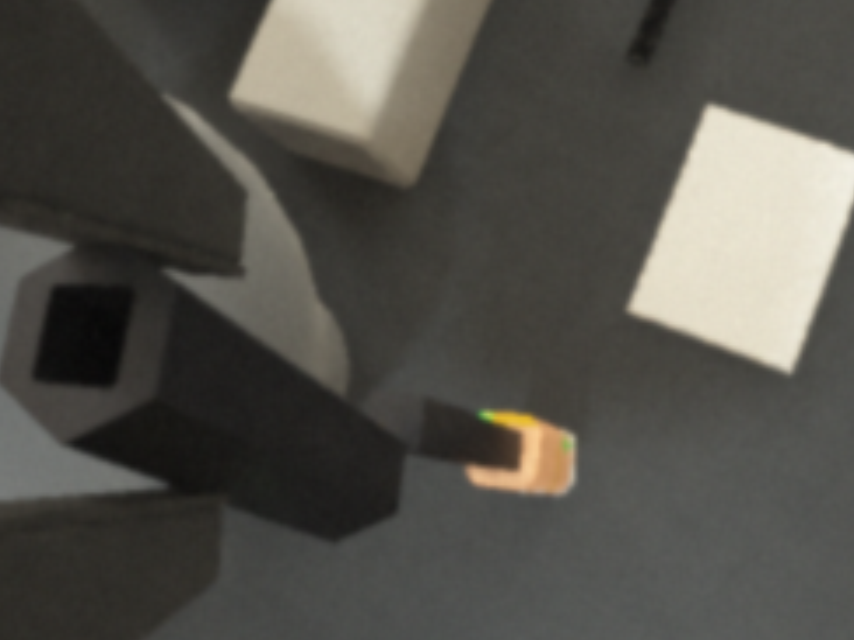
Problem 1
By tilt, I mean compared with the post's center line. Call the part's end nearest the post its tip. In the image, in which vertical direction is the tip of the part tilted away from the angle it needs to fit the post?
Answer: Down
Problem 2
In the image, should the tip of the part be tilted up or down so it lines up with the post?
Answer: up
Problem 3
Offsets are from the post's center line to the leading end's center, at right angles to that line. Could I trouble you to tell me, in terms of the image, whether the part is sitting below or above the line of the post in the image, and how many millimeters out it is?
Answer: Below, 6.6 mm
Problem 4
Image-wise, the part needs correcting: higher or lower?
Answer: Higher
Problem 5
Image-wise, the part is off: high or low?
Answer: Low
